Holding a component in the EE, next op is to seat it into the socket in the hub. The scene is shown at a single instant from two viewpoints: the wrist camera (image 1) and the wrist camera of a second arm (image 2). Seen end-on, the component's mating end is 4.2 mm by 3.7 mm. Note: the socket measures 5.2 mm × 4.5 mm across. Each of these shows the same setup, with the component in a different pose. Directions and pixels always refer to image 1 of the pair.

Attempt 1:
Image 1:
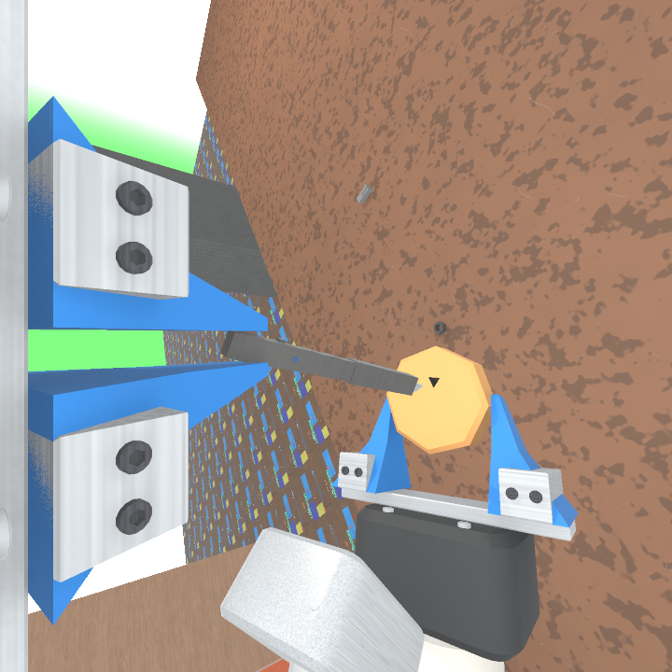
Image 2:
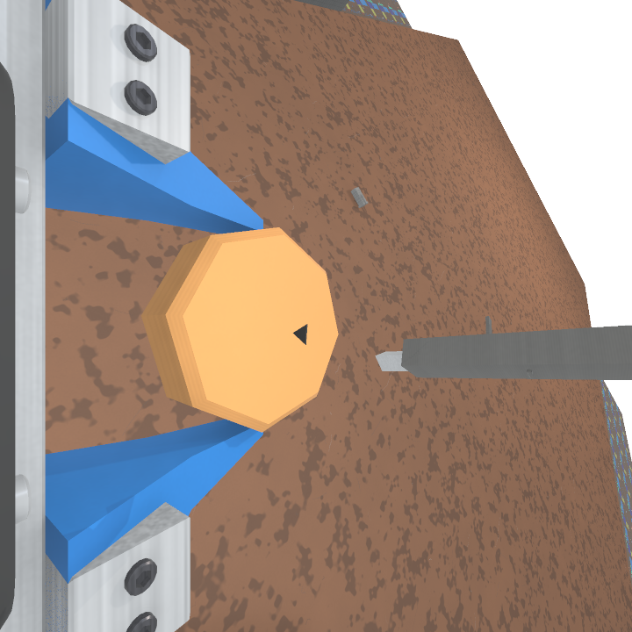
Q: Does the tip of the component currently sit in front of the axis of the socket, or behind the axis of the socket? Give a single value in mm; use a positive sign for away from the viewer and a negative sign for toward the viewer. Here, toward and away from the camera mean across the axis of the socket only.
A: -5
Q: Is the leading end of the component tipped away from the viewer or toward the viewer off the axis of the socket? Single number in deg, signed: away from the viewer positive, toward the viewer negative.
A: -6
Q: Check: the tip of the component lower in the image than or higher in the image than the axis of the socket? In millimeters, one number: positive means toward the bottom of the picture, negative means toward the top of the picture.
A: +3
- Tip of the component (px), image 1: [418, 386]

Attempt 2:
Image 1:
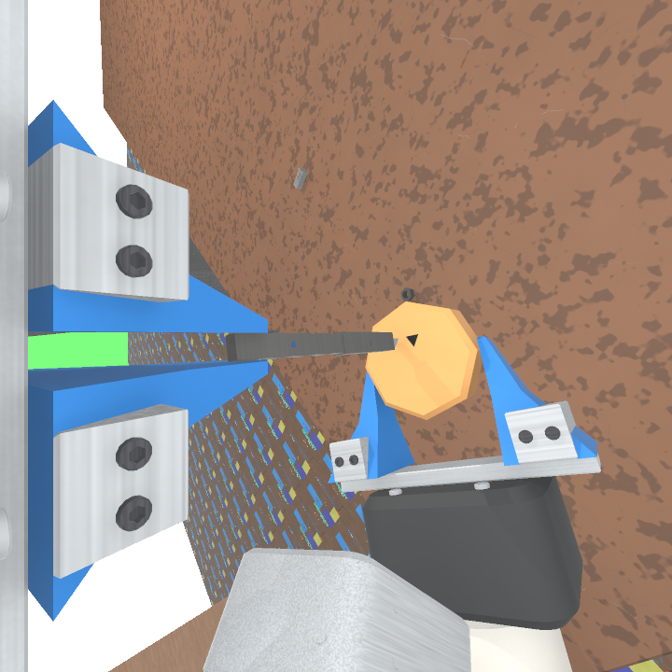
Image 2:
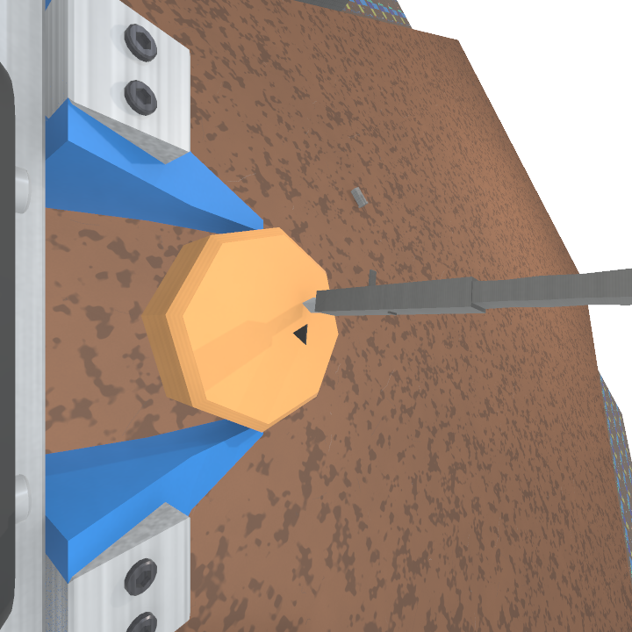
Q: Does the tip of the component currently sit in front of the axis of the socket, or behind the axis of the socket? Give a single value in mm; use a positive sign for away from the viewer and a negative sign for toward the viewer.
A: +8
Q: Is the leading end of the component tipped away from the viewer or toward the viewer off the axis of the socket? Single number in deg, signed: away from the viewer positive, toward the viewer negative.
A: 0
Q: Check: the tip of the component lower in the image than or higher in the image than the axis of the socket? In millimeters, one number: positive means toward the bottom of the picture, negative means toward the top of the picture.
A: +1
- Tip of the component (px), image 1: [394, 341]

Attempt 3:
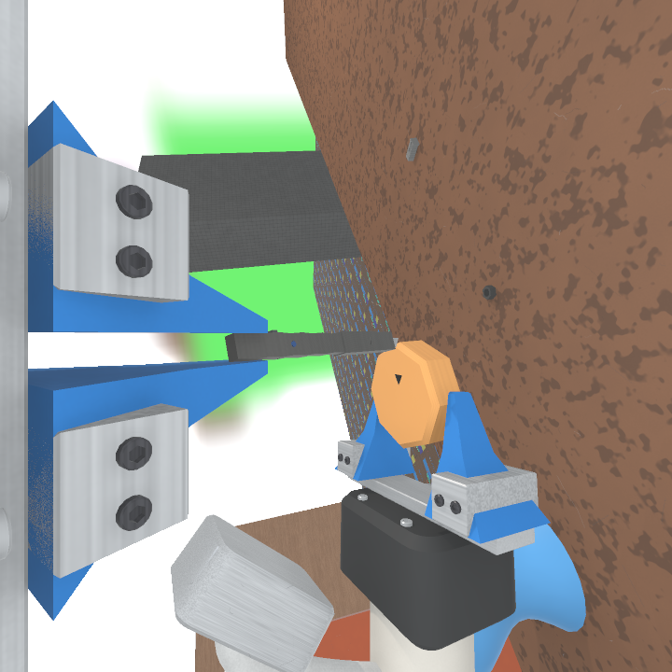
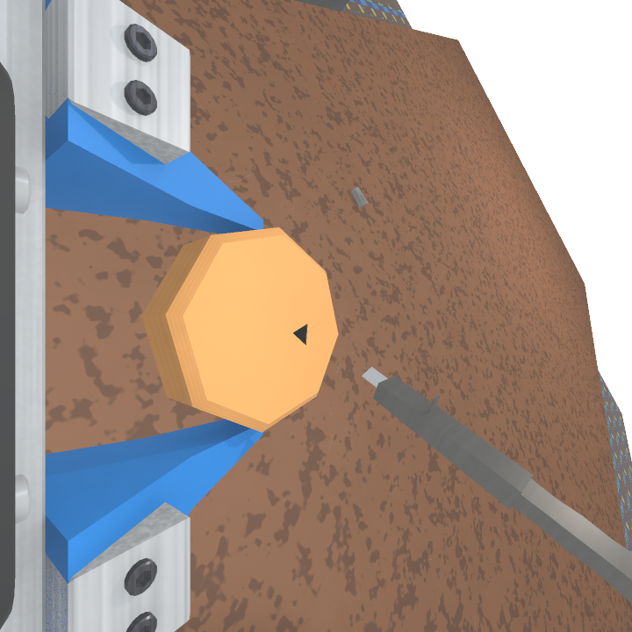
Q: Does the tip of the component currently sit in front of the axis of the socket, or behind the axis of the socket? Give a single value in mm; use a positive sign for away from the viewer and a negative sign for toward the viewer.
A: -12
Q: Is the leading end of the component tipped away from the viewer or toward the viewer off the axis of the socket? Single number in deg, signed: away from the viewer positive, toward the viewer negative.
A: +28
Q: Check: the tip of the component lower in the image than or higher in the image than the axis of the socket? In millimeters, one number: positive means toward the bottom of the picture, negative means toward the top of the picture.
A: -17
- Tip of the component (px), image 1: [394, 341]
